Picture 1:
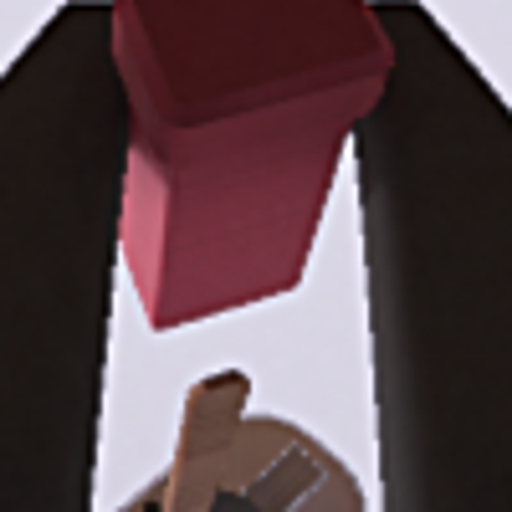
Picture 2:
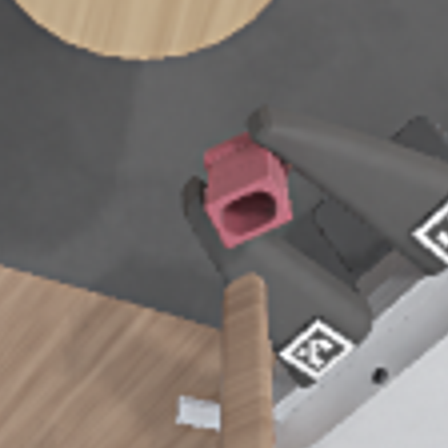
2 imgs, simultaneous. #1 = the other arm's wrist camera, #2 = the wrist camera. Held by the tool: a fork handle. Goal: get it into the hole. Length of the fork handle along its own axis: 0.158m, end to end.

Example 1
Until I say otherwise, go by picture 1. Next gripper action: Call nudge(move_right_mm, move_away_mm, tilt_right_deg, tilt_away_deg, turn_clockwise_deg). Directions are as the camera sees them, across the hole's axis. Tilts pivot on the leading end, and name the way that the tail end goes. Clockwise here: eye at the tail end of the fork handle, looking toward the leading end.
nudge(-4.4, 1.0, 0, 0, 1)
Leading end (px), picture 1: [222, 380]
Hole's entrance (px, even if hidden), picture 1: [209, 266]
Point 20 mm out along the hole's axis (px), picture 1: [195, 336]
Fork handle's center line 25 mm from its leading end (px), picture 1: [206, 439]
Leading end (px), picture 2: [243, 281]
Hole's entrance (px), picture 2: [248, 213]
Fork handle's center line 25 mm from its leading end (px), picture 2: [244, 336]
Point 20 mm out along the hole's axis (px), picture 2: [250, 244]
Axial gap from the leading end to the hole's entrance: 29.8 mm
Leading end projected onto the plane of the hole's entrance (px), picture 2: [242, 230]
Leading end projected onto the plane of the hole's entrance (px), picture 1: [247, 283]
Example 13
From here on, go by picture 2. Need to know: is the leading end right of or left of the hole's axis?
Left
